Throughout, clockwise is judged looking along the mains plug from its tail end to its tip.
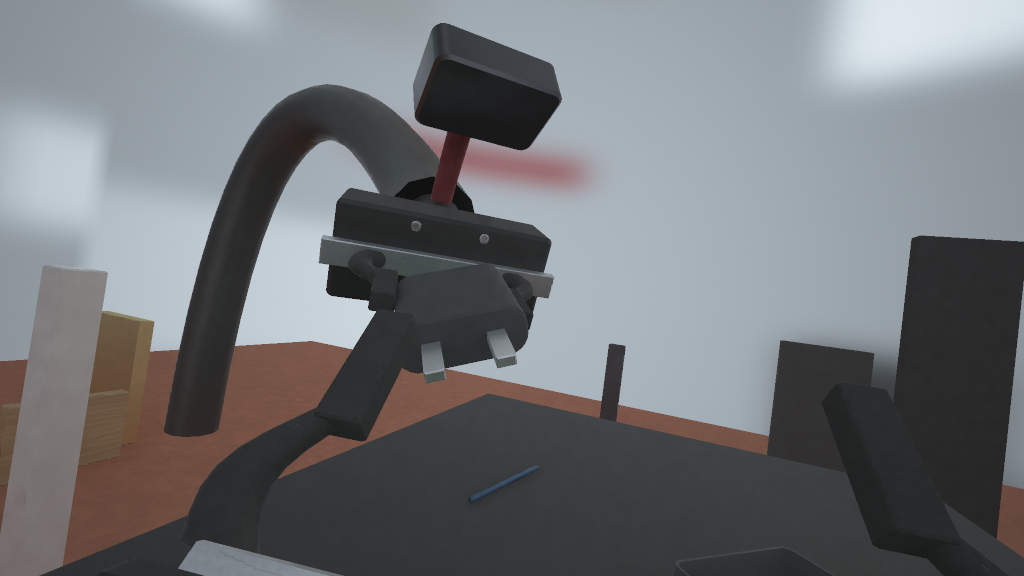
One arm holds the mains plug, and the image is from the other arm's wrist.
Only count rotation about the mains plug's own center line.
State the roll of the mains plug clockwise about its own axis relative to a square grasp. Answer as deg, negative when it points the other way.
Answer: 20
